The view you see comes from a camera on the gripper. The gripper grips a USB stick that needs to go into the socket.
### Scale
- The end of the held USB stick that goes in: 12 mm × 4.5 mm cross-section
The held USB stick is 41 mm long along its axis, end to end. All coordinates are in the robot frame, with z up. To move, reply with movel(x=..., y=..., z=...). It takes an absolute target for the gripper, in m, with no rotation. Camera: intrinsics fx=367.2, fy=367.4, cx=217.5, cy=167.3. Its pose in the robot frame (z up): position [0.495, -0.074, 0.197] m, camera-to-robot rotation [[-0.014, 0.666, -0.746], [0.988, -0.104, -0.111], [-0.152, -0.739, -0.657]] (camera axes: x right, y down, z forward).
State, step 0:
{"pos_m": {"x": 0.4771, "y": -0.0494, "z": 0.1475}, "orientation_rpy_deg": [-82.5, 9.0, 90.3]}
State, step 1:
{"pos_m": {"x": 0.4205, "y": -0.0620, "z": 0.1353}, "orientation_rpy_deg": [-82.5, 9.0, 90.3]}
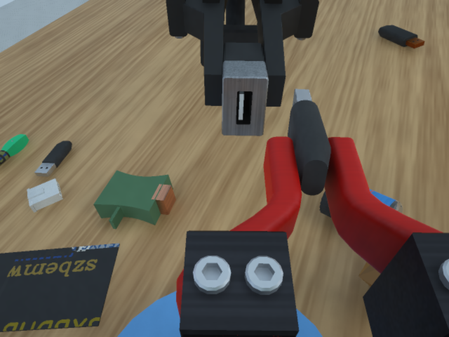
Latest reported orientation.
[-82.5, 9.0, 90.3]
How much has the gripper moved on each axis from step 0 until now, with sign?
{"x": -0.0566, "y": -0.0126, "z": -0.0122}
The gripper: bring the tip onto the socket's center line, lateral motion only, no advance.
movel(x=0.4205, y=-0.0796, z=0.1354)
